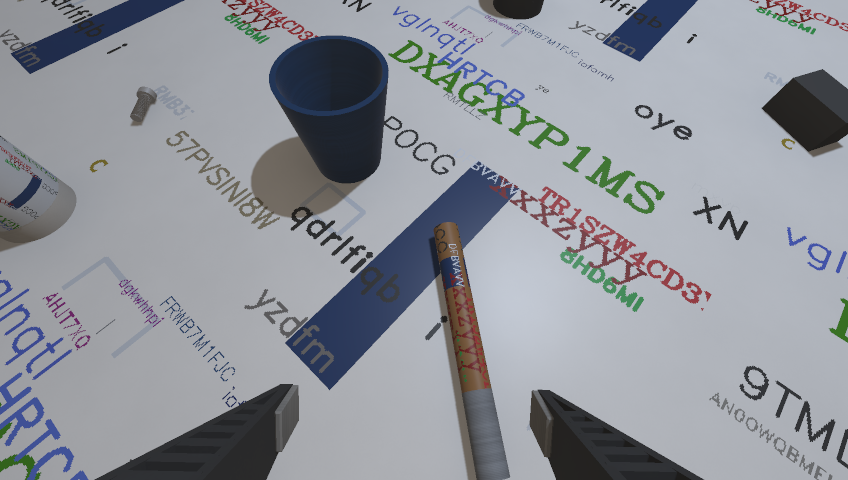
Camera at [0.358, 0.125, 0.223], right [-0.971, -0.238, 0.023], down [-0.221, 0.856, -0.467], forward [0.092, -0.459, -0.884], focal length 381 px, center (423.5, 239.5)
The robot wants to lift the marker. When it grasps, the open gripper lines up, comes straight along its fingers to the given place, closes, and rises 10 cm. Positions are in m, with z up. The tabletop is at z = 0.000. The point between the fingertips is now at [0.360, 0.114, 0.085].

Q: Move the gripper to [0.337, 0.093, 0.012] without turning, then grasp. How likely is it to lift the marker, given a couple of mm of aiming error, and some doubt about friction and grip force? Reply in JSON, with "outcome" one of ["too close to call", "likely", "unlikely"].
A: {"outcome": "too close to call"}
